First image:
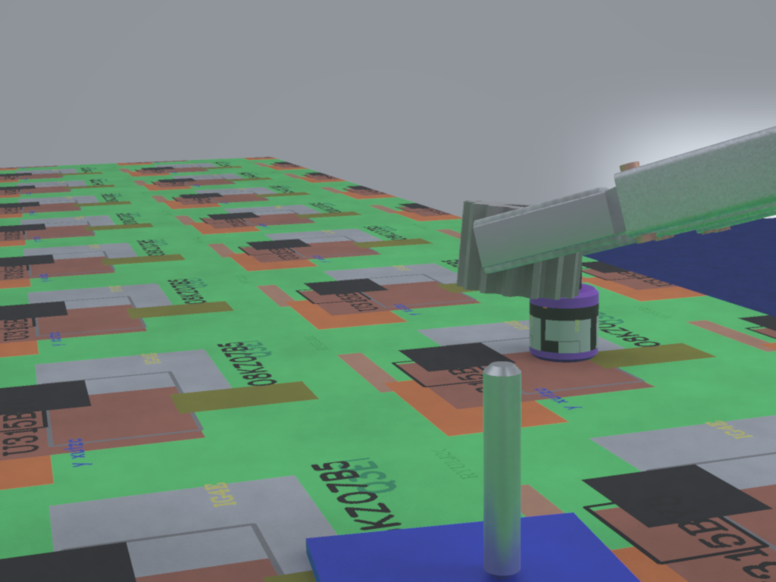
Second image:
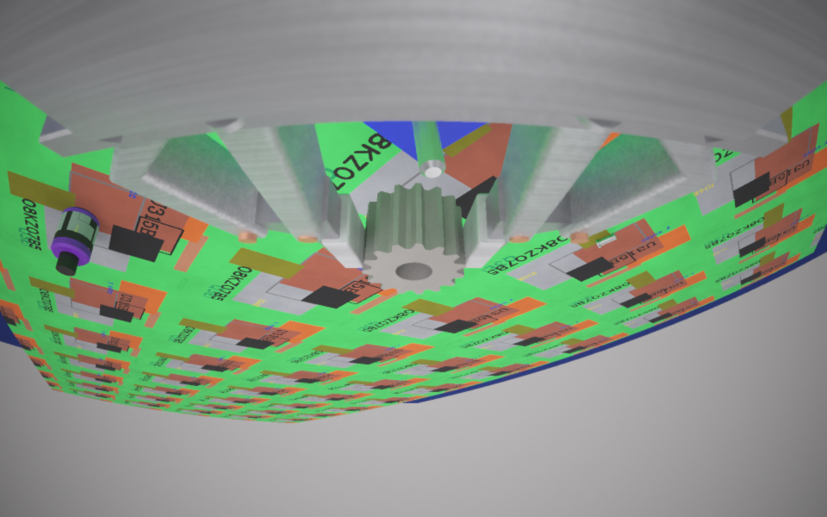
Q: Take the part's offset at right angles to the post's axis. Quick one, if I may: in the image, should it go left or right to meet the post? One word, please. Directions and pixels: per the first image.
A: left

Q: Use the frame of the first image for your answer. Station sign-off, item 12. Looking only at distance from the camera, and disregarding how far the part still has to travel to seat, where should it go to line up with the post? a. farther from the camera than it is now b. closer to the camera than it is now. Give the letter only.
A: b

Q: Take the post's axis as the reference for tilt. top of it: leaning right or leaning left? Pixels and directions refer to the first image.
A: right

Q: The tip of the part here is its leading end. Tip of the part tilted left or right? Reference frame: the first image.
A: Left

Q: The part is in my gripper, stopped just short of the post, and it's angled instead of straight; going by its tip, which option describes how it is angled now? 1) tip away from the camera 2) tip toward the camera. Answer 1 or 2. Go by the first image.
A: 2
